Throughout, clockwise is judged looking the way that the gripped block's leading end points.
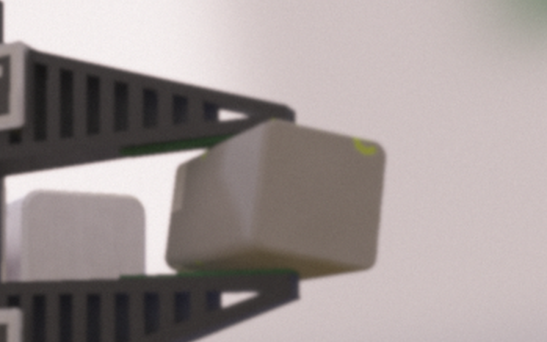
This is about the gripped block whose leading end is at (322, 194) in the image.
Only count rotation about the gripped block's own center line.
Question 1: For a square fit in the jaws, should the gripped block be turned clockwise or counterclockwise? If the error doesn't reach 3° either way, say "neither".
Clockwise
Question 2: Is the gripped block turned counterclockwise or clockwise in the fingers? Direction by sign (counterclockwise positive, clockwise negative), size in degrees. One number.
9
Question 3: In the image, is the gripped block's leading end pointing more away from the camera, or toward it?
Toward
